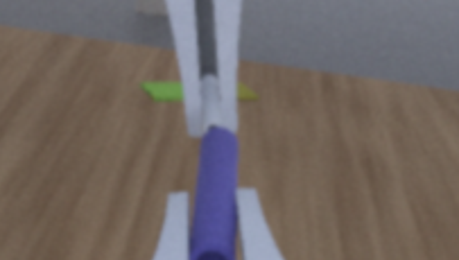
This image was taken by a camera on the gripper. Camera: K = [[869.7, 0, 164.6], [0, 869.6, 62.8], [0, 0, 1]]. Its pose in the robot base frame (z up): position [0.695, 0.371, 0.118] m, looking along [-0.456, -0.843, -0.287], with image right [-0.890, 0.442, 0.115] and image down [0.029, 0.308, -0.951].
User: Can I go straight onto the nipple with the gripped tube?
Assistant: Not yet. Tilt the gripped tube's tail end 4 deg right, pivoting on its leading end. Shift the gripped tube 1.3 mm left and 2.1 mm away from the camera. Then slide it straight on.
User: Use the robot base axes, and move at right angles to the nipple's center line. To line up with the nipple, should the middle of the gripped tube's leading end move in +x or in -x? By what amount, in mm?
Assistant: 0.7 mm +x
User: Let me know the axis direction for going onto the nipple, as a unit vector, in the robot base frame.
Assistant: [-0.45, -0.89, 0.08]
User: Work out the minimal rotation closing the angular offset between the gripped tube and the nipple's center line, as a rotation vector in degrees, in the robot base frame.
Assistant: [-1, 1, 4]
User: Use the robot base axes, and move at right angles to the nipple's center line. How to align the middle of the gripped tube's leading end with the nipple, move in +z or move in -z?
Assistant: -z
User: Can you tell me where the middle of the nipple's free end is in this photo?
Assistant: (212, 129)
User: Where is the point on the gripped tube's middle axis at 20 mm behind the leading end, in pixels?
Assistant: (216, 185)
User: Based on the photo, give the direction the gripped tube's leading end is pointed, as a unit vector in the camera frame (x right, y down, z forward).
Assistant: [0.09, -0.34, 0.94]
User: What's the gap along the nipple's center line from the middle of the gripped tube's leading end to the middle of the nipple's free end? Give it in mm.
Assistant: 12.2 mm
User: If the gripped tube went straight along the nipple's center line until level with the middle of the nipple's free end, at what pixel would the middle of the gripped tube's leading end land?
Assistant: (217, 120)
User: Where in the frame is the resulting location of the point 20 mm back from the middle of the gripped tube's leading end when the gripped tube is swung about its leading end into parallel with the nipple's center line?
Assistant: (223, 187)
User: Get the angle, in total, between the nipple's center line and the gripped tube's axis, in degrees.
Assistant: 4
